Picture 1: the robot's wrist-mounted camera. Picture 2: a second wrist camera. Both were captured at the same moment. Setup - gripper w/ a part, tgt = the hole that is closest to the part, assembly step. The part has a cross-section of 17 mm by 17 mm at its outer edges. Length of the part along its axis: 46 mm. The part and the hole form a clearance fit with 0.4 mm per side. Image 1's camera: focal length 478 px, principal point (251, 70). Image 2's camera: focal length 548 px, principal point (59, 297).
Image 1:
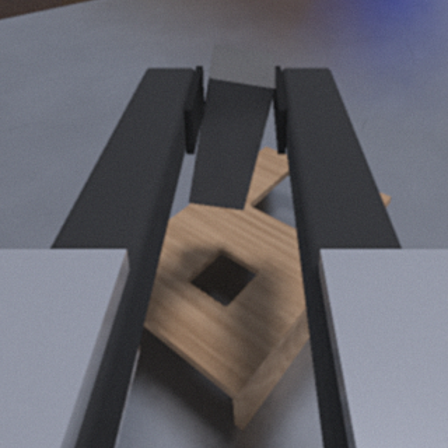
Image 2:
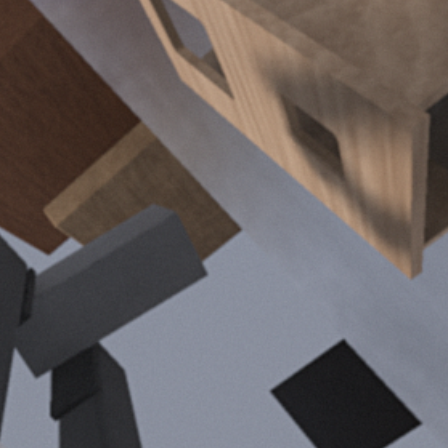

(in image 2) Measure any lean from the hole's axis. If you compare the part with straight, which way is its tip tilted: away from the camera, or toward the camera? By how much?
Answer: Away from the camera, 12 degrees
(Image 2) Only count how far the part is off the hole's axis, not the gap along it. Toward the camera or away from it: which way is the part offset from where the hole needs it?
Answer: Away
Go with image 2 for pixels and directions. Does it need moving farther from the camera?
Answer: No.
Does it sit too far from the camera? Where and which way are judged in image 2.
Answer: Yes.
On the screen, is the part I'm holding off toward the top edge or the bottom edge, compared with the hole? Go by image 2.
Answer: top
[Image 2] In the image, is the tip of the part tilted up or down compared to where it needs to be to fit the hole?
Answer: down
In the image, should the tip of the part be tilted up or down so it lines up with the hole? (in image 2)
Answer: up
